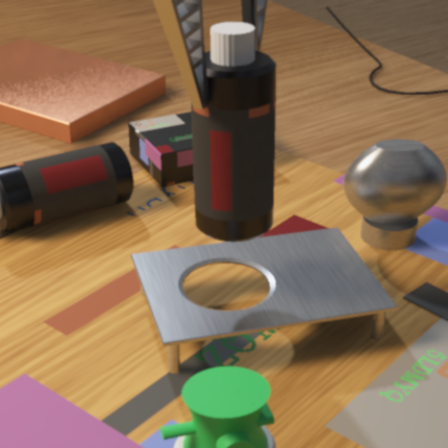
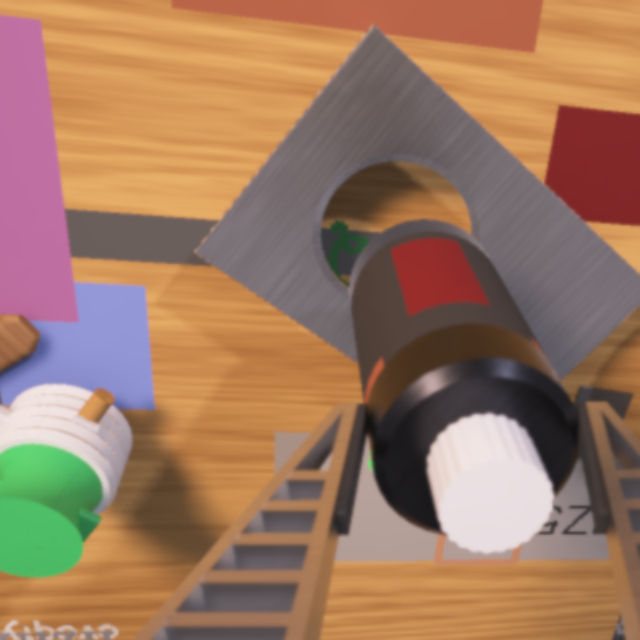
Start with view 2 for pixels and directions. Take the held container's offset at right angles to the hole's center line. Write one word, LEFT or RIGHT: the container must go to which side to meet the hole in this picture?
LEFT

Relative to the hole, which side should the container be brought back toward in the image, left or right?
Left

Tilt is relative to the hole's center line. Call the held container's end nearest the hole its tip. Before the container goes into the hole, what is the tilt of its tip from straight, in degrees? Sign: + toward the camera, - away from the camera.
-2°

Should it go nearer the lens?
Yes

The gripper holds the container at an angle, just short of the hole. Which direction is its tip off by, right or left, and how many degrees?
Left, 2 degrees

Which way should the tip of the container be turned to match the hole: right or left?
Right

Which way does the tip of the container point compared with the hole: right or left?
Left
